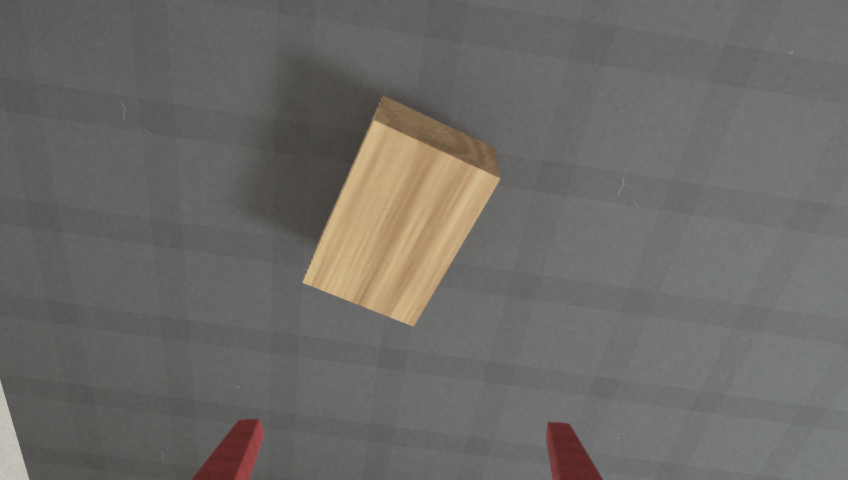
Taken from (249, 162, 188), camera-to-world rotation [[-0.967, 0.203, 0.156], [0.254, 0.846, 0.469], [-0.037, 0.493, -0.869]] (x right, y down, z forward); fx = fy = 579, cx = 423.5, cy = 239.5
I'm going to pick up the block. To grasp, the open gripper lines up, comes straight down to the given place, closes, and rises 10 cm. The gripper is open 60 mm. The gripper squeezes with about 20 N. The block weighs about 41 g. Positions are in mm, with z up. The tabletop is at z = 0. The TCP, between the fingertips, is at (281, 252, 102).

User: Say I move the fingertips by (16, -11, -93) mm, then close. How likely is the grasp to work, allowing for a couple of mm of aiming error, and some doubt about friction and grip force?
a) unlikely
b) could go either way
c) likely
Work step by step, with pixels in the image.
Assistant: Open fingertips: (281, 205) and (454, 204)
Their height above the table: 9 mm
Way in: a finger hits the block at (454, 233).
Answer: a

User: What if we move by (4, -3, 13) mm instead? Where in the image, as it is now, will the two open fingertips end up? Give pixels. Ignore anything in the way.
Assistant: (215, 471) and (531, 475)

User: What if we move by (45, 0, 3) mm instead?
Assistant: (68, 467) and (338, 471)
